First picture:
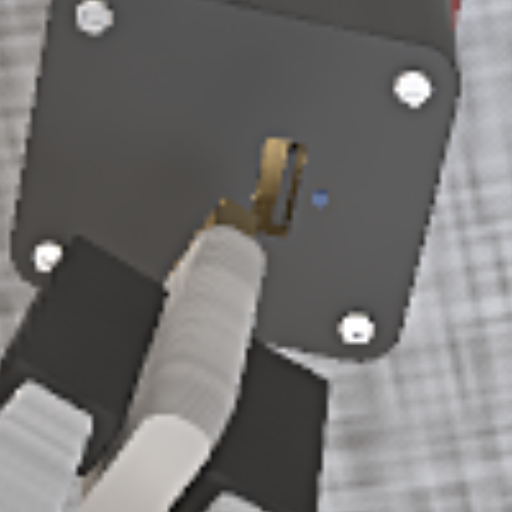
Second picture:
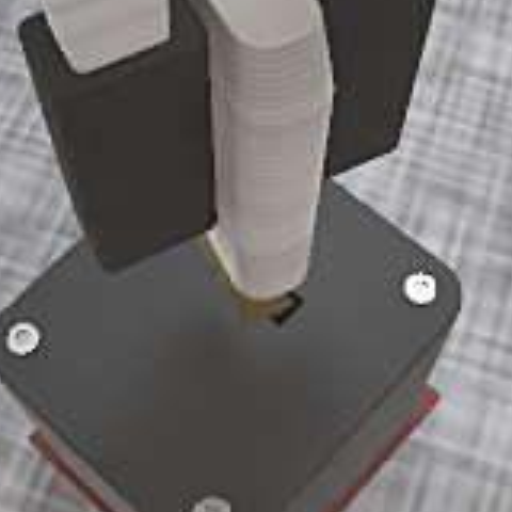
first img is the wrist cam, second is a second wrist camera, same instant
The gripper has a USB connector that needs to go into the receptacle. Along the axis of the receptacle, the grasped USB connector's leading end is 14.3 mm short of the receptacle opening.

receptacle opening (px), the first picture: [276, 188]
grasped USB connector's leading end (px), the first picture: [213, 246]
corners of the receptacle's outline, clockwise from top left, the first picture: [266, 137], [307, 145], [286, 238], [247, 229]
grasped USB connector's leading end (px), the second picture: [239, 272]
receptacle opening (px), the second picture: [255, 284]
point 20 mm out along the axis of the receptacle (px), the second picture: [253, 199]
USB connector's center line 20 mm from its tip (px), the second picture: [238, 174]
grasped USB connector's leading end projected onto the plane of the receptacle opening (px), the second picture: [242, 326]
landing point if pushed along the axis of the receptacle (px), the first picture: [228, 198]
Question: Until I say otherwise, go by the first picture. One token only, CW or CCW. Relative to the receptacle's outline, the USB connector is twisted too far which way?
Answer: CW
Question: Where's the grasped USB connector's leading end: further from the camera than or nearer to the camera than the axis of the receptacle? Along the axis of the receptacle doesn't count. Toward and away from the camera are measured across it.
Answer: further
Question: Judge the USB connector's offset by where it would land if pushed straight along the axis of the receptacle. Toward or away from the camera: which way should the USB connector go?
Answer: Toward the camera
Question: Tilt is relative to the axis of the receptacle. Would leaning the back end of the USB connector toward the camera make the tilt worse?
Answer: No
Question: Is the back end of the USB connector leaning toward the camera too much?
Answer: No
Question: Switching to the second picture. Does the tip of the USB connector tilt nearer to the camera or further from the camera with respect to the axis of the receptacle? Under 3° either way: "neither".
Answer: neither
